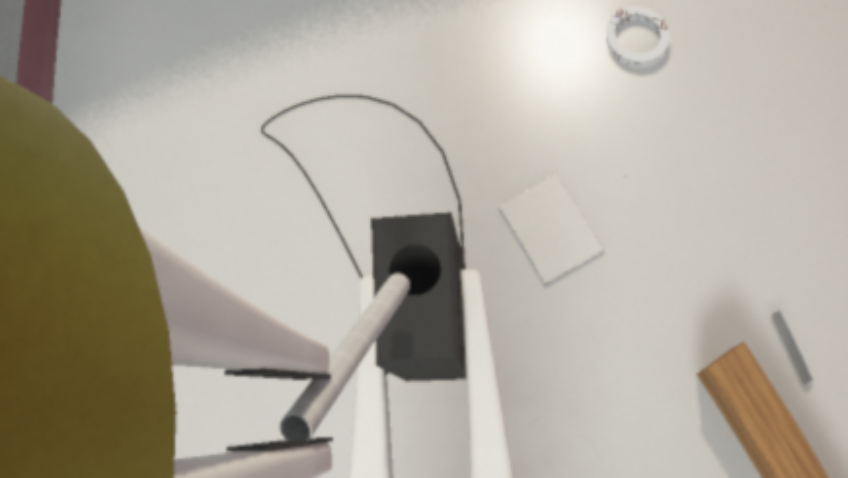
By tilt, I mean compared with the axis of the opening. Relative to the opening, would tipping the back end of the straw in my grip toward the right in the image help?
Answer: Yes

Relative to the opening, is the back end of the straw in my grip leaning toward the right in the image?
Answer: No

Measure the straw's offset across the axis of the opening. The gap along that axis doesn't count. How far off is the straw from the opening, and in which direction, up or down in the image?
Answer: 6 mm down

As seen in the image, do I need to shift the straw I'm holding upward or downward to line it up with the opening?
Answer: upward

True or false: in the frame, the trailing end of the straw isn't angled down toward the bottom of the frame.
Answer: False

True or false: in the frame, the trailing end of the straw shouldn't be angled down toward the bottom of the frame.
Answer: True

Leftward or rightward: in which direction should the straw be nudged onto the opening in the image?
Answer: Rightward

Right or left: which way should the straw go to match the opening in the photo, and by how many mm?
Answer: Right, 3 mm
